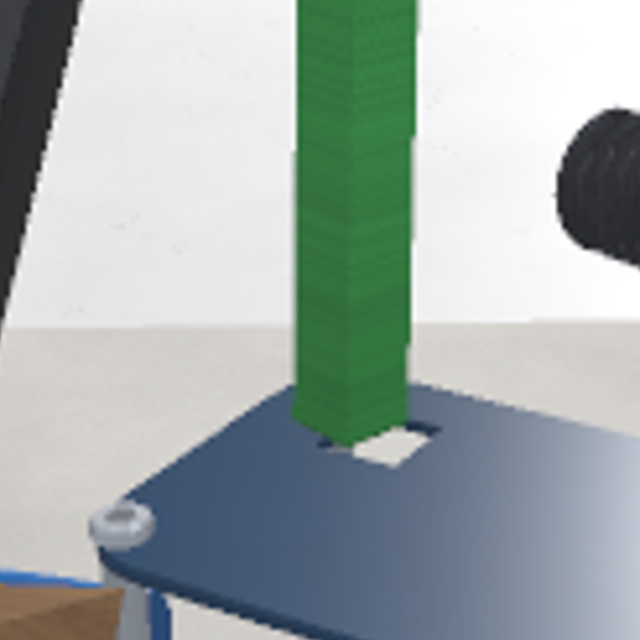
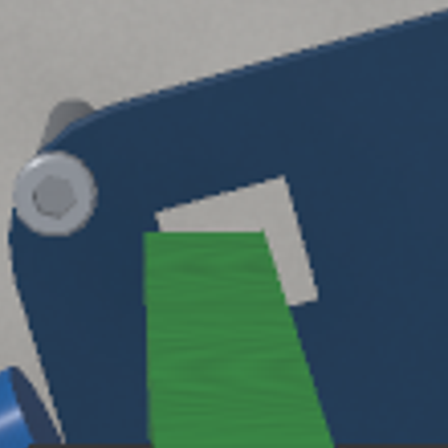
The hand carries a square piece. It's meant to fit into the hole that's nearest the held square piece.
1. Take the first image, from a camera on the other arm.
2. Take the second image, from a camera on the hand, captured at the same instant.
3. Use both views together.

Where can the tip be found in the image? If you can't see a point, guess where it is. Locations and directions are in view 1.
[350, 425]
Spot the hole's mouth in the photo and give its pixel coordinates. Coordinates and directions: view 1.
[379, 436]
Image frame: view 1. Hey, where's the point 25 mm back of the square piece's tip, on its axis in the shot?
[353, 230]
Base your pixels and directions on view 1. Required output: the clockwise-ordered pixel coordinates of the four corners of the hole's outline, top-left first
[315, 445], [365, 408], [443, 427], [394, 466]
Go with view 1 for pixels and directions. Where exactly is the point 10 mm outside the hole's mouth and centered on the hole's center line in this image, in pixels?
[378, 359]
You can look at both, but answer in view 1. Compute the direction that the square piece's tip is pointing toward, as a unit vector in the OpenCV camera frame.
[-0.03, 0.97, 0.24]
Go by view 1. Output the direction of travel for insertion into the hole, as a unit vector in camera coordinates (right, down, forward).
[0.00, 0.97, 0.25]
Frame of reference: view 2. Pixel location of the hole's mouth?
[237, 258]
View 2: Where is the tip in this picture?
[204, 288]
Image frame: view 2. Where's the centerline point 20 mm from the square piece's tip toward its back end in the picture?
[213, 341]
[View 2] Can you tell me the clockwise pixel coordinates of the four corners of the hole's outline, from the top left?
[154, 213], [284, 176], [319, 303], [191, 338]
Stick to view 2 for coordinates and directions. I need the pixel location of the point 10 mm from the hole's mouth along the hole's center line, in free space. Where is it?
[240, 285]
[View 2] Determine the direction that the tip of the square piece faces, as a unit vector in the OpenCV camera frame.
[-0.05, -0.23, 0.97]
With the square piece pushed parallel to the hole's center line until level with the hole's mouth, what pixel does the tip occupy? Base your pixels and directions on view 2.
[204, 285]
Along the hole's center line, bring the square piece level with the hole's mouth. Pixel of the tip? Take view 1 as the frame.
[350, 435]
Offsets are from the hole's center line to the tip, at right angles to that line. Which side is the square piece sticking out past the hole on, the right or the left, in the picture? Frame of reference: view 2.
left
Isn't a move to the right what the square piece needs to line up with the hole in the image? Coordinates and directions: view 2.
Yes
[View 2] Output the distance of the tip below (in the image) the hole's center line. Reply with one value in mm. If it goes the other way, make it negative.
+2.3
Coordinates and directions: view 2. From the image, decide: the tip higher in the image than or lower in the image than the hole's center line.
Lower
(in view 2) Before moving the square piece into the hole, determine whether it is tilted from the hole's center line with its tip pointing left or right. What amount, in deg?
1 degree left
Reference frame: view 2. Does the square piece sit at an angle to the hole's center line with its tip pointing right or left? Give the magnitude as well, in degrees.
1 degree left
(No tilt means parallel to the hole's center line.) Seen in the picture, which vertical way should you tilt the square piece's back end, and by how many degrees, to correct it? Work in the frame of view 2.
Down, 2°
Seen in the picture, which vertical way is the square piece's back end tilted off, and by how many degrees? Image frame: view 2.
Up, 2°
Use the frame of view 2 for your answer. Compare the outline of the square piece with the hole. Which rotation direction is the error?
Clockwise
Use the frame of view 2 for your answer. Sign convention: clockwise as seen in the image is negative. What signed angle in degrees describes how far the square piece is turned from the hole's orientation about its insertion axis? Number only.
-16
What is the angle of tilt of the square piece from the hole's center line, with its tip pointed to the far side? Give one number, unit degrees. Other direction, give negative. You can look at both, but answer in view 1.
0
